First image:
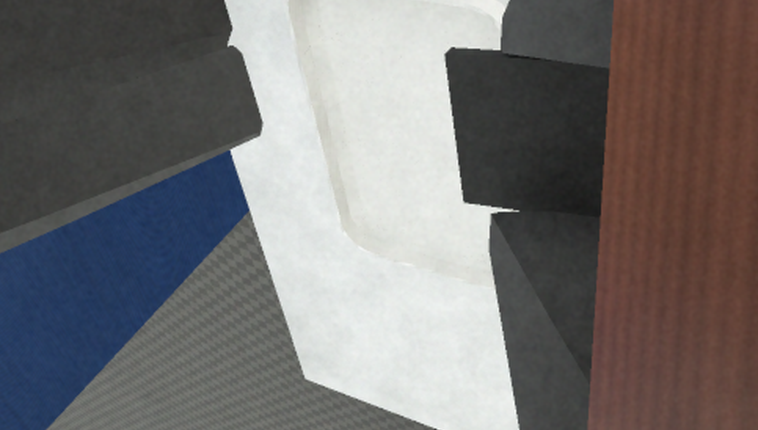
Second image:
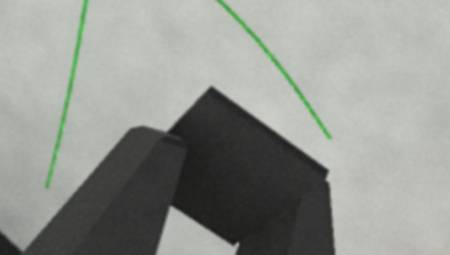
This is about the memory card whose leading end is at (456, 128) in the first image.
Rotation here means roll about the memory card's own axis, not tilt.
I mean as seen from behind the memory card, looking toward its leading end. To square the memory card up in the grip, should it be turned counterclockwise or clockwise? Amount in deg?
Clockwise, 24 degrees
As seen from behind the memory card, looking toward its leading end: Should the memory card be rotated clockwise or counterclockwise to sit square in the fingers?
Clockwise
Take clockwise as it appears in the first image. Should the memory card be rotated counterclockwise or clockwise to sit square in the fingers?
Clockwise
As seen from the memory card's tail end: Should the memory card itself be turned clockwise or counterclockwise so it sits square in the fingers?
Clockwise
